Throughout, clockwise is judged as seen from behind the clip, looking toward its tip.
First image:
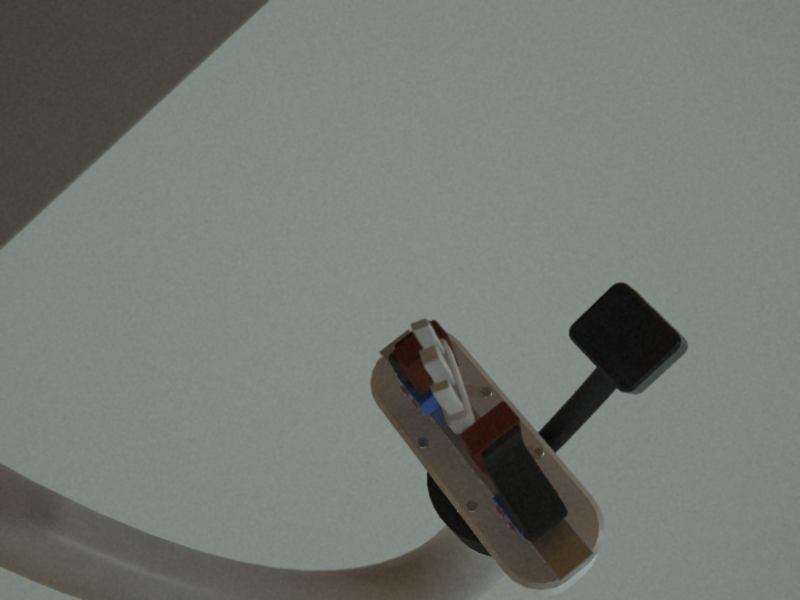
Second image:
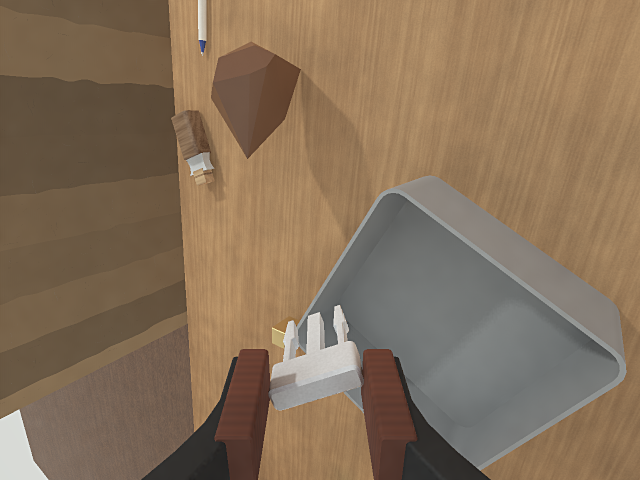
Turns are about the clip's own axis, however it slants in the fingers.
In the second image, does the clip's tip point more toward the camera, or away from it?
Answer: away
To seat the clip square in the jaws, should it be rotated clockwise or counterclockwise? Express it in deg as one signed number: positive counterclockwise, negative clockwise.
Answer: -20
